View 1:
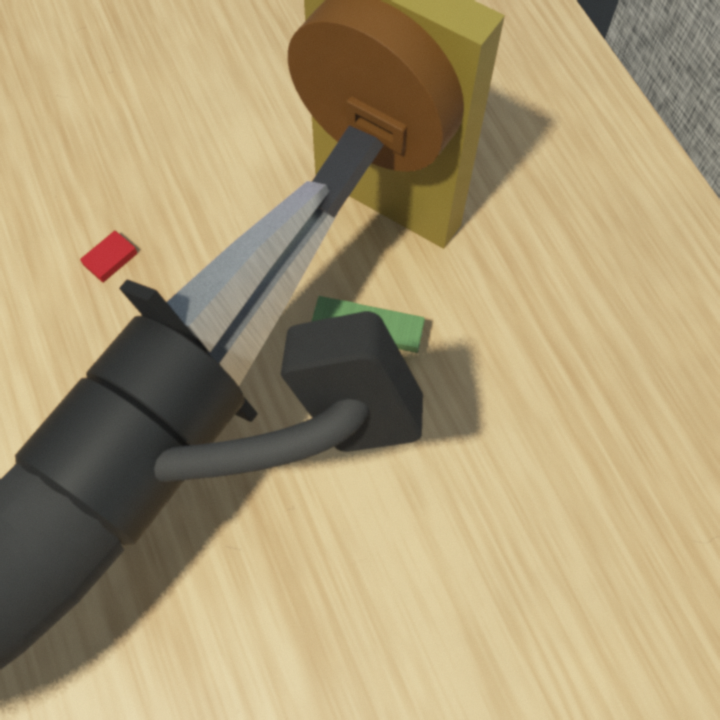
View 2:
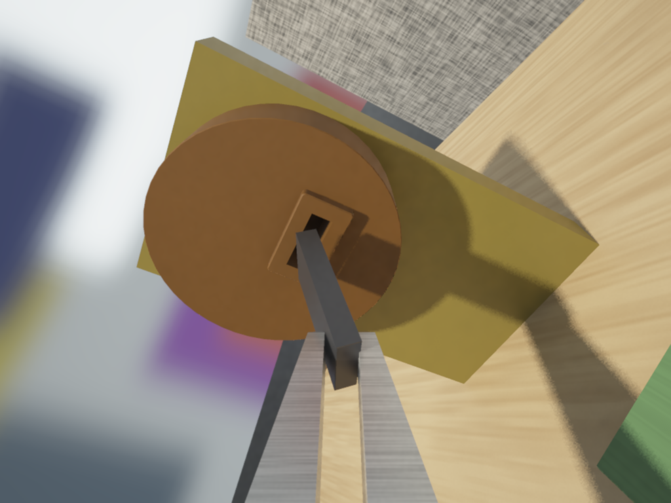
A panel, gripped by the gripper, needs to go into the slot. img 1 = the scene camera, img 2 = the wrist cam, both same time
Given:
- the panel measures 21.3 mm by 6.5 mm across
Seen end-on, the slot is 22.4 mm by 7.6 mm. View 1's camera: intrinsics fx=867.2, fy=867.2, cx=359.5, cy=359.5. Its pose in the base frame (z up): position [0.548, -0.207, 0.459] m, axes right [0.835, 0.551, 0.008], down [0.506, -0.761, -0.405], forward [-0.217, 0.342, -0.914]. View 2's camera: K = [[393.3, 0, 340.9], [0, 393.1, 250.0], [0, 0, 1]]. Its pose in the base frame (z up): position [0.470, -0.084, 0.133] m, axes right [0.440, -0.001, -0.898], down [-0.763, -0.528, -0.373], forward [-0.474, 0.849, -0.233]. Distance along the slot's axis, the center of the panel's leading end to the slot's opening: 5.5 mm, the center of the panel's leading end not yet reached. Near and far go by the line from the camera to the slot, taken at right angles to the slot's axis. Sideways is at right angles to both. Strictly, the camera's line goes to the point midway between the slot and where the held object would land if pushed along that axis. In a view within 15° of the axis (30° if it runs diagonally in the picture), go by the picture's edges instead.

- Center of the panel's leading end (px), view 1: (366, 134)
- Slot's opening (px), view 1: (373, 128)
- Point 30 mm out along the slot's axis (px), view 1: (340, 169)
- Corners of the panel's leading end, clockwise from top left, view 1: (349, 125), (376, 137), (383, 144), (356, 132)
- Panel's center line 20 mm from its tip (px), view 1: (343, 168)
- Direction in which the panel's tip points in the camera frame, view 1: [0.56, -0.83, -0.02]
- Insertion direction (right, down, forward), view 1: [0.55, -0.76, 0.34]
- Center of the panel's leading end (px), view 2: (306, 254)
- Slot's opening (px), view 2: (308, 244)
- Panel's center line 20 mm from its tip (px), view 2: (323, 300)
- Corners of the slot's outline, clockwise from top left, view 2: (311, 213), (332, 222), (305, 272), (286, 264)
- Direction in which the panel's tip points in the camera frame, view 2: [-0.30, -0.67, 0.68]
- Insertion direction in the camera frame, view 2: [0.00, -0.53, 0.85]
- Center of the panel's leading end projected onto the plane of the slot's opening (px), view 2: (307, 246)
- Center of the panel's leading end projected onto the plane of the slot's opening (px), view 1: (372, 127)
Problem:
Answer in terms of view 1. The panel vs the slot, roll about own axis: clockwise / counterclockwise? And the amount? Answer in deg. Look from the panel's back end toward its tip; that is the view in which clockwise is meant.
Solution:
26 deg counterclockwise
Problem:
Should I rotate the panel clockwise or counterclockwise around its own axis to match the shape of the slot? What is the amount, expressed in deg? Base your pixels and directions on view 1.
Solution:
26 deg clockwise
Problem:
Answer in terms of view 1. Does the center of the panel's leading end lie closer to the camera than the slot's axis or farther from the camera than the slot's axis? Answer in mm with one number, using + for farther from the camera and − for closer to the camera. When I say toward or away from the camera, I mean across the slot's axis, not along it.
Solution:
0.4
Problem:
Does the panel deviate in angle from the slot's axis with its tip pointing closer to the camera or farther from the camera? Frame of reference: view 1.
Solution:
Closer
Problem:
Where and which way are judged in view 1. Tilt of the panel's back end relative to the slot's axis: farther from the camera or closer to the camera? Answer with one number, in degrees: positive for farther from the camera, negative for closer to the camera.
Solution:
21
